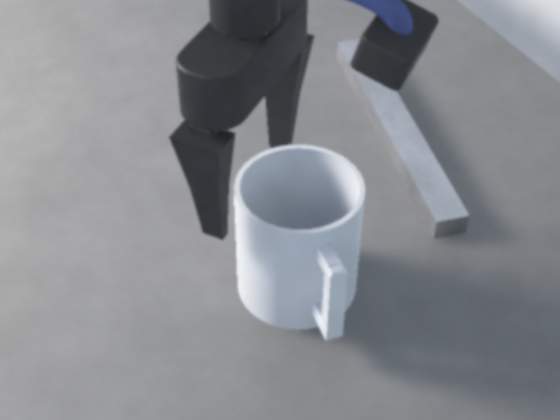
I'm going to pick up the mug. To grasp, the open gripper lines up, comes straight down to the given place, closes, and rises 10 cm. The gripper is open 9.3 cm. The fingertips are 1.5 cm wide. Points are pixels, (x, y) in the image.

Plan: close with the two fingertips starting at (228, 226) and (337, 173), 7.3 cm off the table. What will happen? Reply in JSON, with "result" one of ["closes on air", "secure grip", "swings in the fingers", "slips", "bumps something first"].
{"result": "secure grip"}
